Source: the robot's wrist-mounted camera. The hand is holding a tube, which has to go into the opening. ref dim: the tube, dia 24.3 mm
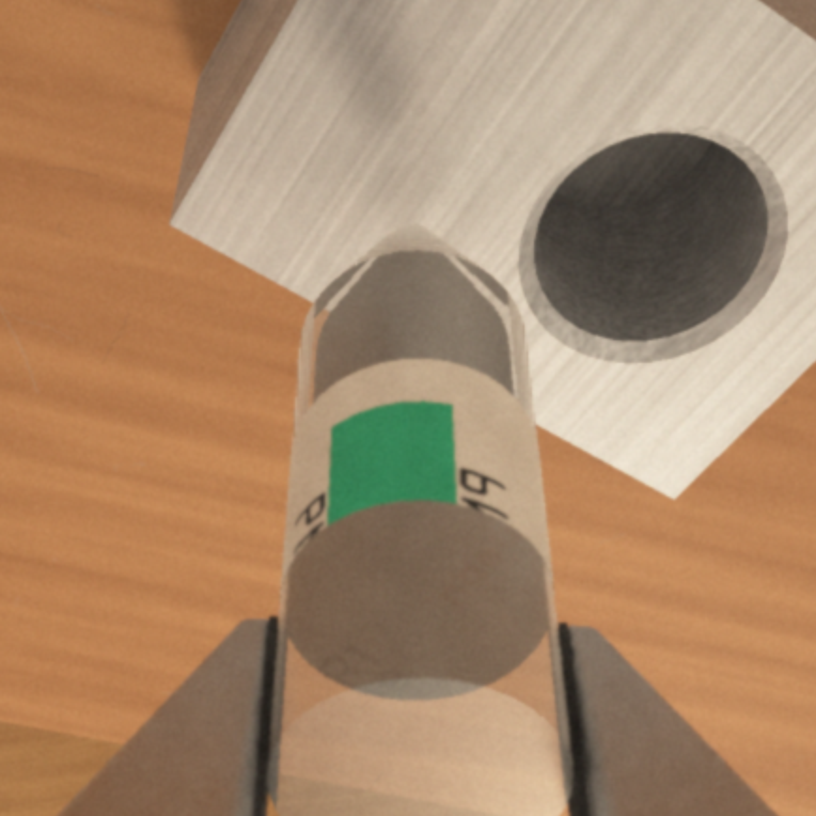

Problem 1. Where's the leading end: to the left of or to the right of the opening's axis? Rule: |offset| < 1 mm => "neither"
Left
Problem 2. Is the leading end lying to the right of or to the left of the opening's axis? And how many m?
Left, 0.0278 m
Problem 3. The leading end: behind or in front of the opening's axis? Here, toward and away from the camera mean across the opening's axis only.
In front
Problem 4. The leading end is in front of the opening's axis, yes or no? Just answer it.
Yes
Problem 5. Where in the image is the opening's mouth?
(651, 251)
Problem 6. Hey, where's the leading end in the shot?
(410, 246)
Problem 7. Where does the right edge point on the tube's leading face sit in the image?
(436, 242)
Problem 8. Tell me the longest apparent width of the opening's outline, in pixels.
243 px
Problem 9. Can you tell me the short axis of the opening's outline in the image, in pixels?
200 px
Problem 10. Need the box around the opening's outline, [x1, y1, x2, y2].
[534, 141, 770, 349]
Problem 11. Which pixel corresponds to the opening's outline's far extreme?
(656, 348)
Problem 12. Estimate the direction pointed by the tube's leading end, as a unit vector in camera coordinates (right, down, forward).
[0.05, -0.74, 0.67]
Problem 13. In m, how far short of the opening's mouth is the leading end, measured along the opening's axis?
0.0068 m
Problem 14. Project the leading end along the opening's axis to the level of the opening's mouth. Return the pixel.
(410, 217)
